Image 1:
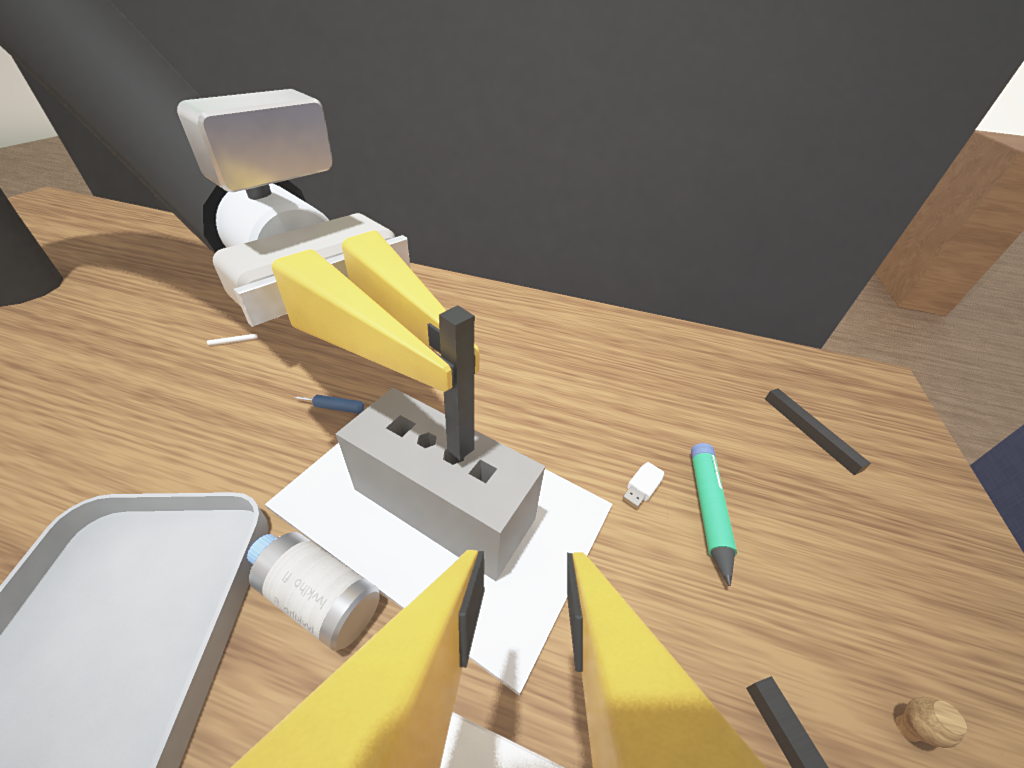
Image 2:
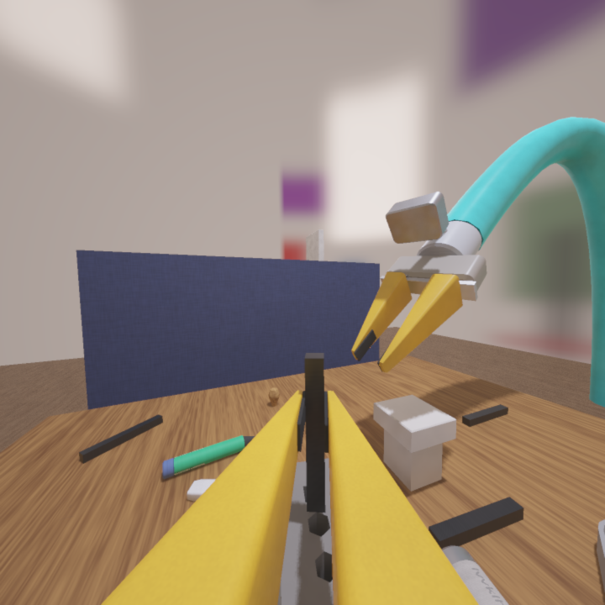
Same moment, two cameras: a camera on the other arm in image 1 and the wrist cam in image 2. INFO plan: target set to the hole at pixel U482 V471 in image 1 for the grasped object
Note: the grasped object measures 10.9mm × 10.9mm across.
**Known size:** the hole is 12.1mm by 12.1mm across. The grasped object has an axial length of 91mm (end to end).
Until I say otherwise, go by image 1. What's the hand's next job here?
Turn the grasped object 13 degrees counterclockwise, as seen from its upper end. Move the grasped object 13 mm right and 9 mm to the near side. Then guide it straight in.
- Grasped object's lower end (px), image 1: [460, 449]
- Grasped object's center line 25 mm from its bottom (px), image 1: [459, 420]
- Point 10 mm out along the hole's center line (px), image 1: [483, 460]
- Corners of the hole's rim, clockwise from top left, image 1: [480, 459], [497, 468], [485, 483], [468, 473]
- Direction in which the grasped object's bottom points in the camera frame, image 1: [-0.06, 0.73, 0.68]
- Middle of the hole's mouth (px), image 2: [312, 492]
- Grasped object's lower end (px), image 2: [316, 503]
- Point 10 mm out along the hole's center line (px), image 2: [312, 478]
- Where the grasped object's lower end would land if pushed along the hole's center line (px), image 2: [316, 515]
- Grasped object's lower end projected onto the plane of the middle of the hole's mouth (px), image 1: [461, 458]
